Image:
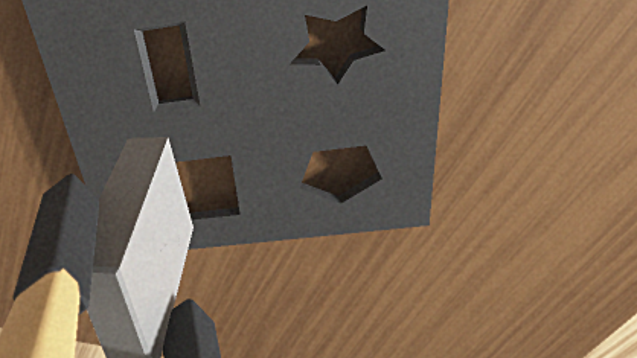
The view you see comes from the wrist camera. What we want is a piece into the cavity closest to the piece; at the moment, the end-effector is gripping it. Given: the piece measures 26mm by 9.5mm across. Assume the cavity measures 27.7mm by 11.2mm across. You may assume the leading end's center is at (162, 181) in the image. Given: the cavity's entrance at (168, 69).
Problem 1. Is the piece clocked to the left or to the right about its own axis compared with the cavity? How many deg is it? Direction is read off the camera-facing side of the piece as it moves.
4° left
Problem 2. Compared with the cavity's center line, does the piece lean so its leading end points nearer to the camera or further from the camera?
further
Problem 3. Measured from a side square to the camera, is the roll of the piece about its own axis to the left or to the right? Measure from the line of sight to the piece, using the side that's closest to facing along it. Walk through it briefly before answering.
Across its leading end, its midline runs from (145, 181) to (179, 181)
Square to the camera, that would run from (145, 175) to (178, 188)
So it's rolled about 28° to the left
Answer: left
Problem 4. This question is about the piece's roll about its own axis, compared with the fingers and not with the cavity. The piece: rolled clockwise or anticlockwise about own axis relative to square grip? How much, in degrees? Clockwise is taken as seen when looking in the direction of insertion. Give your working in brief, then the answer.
Across its leading end, its midline runs from (145, 181) to (179, 181)
Square in the fingers, that would run from (149, 187) to (175, 175)
So it's rolled about 26° clockwise
Answer: 26° clockwise
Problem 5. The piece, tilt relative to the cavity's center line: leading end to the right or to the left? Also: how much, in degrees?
14° right
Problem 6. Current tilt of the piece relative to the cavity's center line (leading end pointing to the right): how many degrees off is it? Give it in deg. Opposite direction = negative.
14
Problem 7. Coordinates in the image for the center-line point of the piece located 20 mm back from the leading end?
(137, 251)
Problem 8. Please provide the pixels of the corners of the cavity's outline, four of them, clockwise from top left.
(141, 34), (179, 28), (193, 102), (158, 107)
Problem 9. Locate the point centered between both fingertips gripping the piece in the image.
(131, 261)
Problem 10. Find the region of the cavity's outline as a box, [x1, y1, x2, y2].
[141, 28, 193, 107]
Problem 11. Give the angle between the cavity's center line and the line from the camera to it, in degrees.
35
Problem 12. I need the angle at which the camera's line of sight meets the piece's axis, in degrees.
45
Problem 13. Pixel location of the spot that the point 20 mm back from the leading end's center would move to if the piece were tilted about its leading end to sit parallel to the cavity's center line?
(163, 258)
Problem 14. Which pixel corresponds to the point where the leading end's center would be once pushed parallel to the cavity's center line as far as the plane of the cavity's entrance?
(160, 69)
